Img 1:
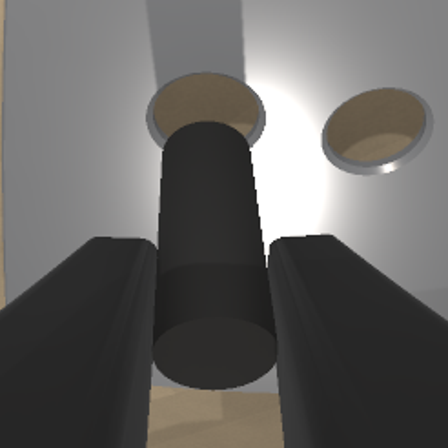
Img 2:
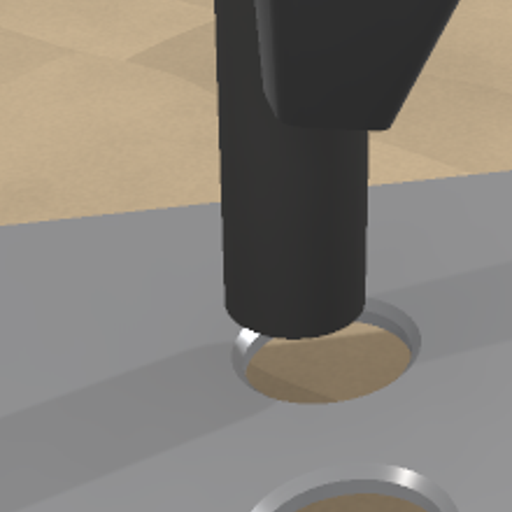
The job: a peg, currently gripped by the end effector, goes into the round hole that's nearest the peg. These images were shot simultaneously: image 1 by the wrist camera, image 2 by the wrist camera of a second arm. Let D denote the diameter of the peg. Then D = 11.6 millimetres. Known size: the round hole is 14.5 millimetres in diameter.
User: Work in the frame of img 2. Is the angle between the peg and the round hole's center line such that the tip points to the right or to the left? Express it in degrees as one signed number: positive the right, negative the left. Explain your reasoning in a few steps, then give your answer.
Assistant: Tip at [295, 300]
10 mm back along its center line: [294, 195]
If it were straight, that would be at [282, 195]
The difference has a component of 12.8 px to the right
At about 12.66 px/mm, that's 12.8 / 12.66 = 1.0 mm
Its rear end leans asin(1.0 / 10) = 6° that way, so its tip points to the left
=> -6
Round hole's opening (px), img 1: [206, 120]
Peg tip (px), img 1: [206, 157]
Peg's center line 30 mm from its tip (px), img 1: [214, 324]
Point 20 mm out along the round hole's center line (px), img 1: [206, 224]
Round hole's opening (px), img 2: [326, 346]
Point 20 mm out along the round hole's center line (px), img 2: [302, 138]
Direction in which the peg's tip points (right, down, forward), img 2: [-0.08, 0.85, 0.53]
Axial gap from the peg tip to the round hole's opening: 5.3 mm
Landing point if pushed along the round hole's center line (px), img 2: [302, 352]
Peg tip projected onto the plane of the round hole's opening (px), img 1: [206, 132]
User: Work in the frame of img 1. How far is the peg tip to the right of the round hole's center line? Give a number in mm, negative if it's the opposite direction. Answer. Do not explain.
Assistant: +0.1
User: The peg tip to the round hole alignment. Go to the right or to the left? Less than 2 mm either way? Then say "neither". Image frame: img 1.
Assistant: neither
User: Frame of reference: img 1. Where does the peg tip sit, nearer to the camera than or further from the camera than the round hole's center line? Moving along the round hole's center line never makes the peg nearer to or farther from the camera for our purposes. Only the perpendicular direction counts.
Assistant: Further
